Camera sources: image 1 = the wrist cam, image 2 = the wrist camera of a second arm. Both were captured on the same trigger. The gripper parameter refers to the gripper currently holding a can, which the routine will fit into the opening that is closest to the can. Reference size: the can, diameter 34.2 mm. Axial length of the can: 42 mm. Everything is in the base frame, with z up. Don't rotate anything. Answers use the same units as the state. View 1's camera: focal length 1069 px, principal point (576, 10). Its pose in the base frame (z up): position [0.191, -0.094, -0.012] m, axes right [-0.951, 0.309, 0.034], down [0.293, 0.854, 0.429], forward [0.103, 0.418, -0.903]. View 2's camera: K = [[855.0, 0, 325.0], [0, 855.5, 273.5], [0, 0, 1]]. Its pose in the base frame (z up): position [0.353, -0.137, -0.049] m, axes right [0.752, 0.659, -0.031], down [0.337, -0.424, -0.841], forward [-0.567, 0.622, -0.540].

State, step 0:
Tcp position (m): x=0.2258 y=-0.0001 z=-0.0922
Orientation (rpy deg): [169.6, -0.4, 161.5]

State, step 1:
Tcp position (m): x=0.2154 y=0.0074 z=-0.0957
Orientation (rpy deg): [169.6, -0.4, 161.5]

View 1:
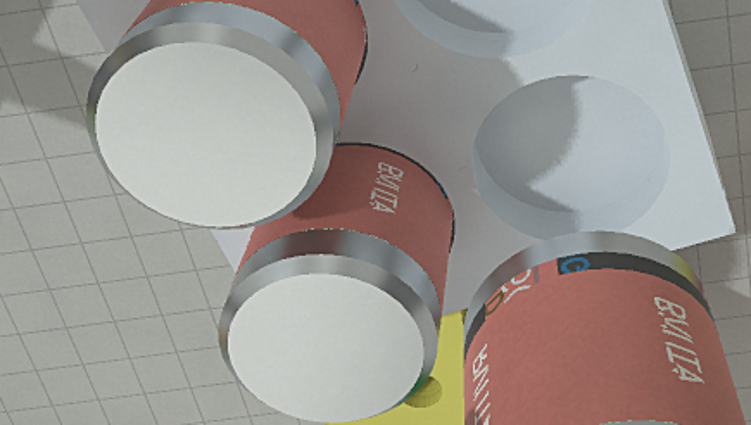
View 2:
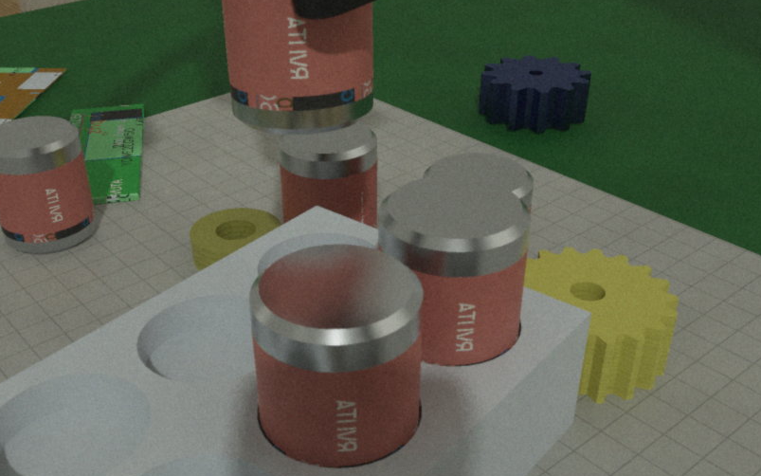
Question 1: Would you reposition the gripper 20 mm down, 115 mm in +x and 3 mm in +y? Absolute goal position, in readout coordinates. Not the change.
x=0.3304 y=0.0104 z=-0.1157

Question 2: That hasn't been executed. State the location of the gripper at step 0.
x=0.2258 y=-0.0001 z=-0.0922

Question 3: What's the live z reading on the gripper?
-0.0957
